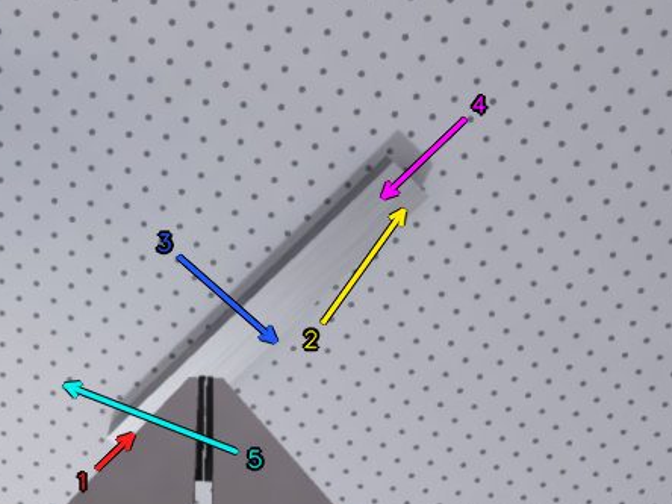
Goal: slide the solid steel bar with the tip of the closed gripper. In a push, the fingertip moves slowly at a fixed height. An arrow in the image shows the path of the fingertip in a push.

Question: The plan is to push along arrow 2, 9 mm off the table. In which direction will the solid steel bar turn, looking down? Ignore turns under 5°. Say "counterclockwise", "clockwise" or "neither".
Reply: neither
